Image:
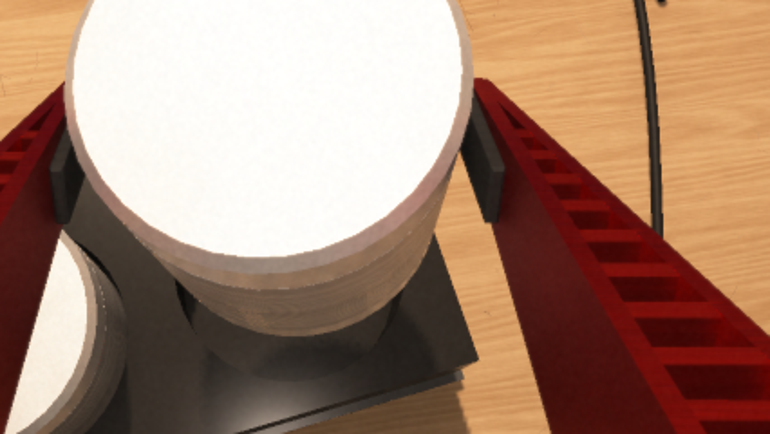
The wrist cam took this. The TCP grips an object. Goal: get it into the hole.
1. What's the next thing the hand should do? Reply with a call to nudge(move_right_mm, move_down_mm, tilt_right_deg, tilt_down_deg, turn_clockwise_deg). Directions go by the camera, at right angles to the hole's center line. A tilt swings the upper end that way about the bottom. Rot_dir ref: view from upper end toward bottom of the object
nudge(-0.3, 2.3, 5, 1, 0)
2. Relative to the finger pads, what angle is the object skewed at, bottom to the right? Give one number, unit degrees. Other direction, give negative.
+5
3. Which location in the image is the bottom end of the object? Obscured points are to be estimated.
x=294, y=194
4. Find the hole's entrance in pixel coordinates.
x=289, y=262
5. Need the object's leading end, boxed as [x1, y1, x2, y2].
[164, 72, 427, 327]
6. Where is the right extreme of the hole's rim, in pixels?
x=405, y=261
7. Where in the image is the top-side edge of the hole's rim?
x=288, y=152
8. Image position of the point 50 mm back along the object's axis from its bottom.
x=275, y=114
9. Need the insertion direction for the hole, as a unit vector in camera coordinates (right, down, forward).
[0.02, 0.33, 0.94]
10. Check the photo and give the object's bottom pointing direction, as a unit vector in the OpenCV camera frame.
[0.10, 0.34, 0.94]
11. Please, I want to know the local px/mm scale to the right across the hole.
3.5
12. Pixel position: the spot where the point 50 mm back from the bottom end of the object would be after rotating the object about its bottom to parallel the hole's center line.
x=299, y=116
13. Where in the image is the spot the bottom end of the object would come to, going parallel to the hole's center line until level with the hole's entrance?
x=290, y=254
